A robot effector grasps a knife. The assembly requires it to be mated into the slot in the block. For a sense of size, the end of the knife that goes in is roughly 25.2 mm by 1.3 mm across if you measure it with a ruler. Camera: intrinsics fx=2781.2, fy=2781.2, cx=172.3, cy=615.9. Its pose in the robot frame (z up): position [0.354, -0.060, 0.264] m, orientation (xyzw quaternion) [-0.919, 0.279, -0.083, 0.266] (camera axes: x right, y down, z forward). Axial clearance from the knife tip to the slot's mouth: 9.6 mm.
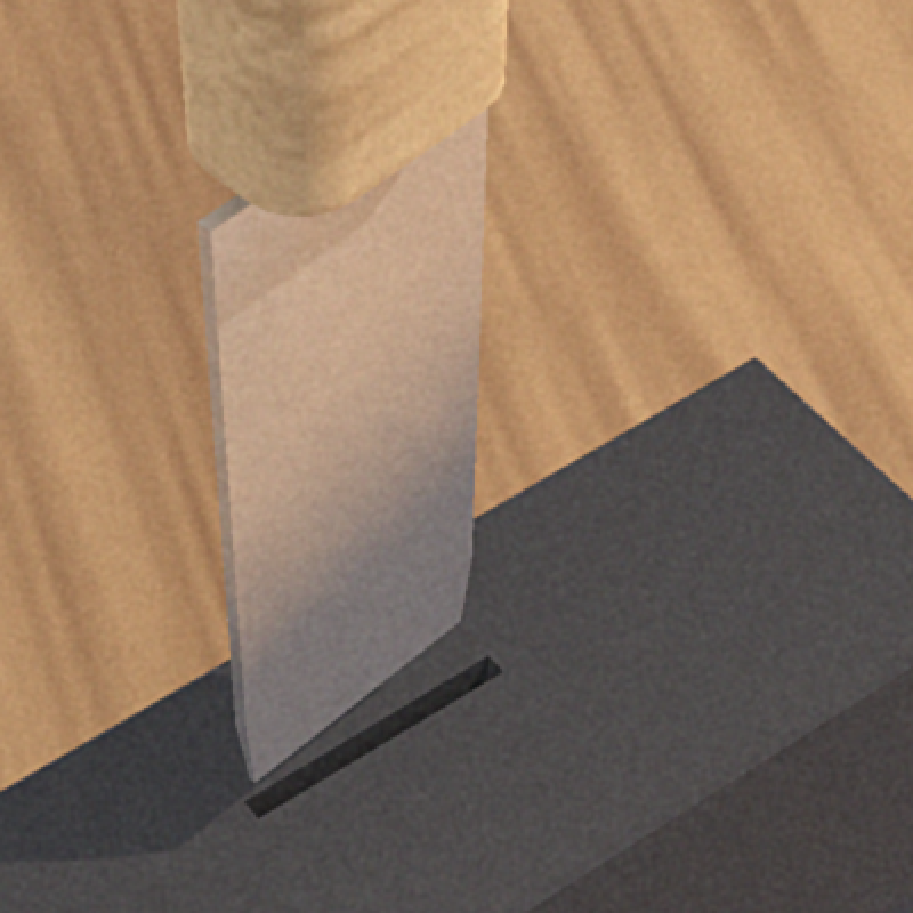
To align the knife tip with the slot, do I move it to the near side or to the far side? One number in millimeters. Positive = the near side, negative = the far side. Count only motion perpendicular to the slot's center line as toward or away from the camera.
-2.8

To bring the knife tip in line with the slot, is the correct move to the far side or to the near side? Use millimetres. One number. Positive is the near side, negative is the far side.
-2.8

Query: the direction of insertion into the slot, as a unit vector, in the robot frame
[0.00, -0.09, -1.00]

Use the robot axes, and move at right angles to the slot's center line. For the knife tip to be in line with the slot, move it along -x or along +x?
+x

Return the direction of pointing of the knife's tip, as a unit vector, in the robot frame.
[0.00, -0.12, -0.99]

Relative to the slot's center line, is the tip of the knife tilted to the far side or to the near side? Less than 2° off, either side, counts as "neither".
neither

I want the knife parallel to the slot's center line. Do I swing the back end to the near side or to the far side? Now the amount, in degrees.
Near side, 1°

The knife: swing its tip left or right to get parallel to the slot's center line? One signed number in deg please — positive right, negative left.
-1

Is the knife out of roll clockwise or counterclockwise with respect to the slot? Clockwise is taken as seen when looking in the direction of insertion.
Counterclockwise

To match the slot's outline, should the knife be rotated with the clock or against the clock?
with

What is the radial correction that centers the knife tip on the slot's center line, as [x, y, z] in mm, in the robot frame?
[3.0, 1.3, -0.1]

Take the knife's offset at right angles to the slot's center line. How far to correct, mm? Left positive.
-1.6 mm

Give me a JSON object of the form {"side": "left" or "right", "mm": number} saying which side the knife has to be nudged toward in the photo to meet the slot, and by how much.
{"side": "right", "mm": 1.6}
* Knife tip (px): [357, 698]
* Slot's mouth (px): [375, 735]
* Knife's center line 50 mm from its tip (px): [349, 265]
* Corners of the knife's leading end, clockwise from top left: [253, 775], [452, 619], [457, 623], [258, 780]
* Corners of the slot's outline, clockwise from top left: [243, 801], [488, 655], [503, 671], [258, 819]
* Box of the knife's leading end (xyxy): [253, 619, 457, 780]
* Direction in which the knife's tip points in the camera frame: [0.06, 0.61, 0.79]
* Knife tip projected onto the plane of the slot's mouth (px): [356, 762]
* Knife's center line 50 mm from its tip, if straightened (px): [361, 277]
